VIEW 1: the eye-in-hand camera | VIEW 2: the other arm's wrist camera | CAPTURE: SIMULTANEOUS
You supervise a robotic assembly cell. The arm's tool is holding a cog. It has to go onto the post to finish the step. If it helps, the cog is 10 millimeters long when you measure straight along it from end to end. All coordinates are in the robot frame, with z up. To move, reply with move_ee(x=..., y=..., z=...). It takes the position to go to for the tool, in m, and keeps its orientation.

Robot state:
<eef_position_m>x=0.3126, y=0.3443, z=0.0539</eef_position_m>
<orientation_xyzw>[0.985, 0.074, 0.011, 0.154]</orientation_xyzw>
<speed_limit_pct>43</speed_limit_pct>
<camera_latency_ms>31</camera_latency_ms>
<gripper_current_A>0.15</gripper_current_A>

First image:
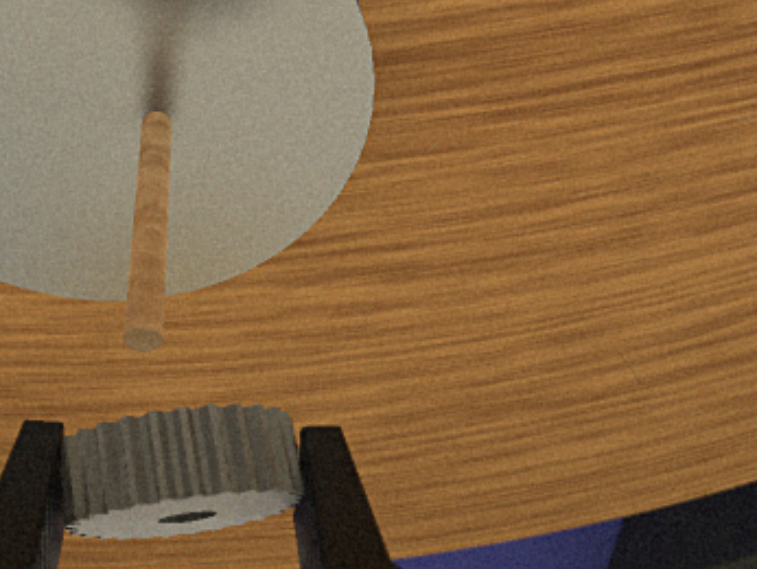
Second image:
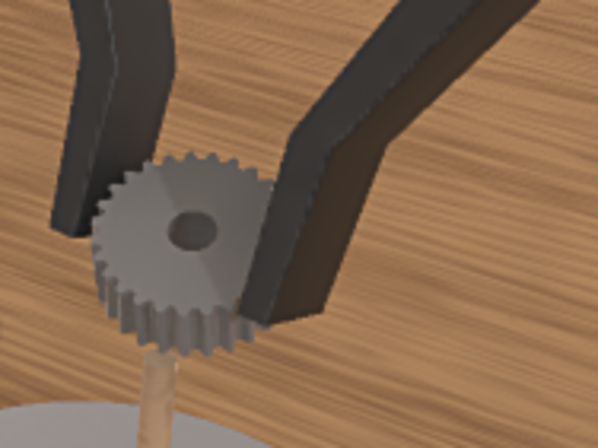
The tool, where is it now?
x=0.3126, y=0.3443, z=0.0539
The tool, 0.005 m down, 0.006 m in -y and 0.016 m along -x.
move_ee(x=0.2966, y=0.3383, z=0.0489)
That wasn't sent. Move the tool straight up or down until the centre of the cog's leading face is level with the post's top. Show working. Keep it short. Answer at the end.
Now at x=0.3126, y=0.3443, z=0.0539
Move by x=0.0000, y=0.0000, z=-0.0164
x: 0.3126 + 0.0000 = 0.3126
y: 0.3443 + 0.0000 = 0.3443
z: 0.0539 - 0.0164 = 0.0375
So: move_ee(x=0.3126, y=0.3443, z=0.0375)
